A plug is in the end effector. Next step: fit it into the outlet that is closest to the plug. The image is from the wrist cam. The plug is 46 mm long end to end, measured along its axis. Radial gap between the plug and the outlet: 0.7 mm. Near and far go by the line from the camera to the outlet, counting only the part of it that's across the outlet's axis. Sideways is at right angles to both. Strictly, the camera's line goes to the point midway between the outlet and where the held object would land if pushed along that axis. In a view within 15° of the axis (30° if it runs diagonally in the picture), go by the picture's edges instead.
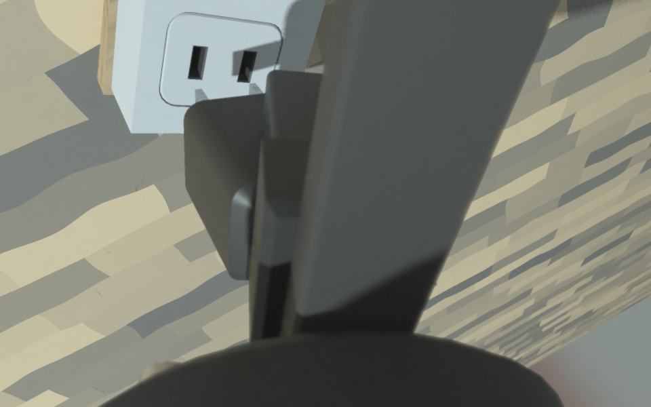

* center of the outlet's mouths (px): (223,65)
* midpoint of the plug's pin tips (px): (225,97)
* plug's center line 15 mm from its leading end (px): (250,132)
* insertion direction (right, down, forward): [-0.47, -0.62, 0.63]
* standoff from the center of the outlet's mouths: 11.2 mm
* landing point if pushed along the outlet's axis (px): (208,75)
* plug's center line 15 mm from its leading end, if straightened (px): (250,132)

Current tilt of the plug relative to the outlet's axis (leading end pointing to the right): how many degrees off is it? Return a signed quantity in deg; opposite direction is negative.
0

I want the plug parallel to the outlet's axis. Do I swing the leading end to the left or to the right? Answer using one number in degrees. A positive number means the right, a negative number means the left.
0

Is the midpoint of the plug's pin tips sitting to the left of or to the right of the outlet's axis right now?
left

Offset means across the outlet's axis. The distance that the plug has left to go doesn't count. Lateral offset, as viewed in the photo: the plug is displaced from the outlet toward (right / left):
Left

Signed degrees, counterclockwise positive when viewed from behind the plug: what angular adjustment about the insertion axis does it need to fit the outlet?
-10

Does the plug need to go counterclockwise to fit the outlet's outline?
No

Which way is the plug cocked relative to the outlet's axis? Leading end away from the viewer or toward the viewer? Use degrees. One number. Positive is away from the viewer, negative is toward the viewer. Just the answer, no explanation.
0
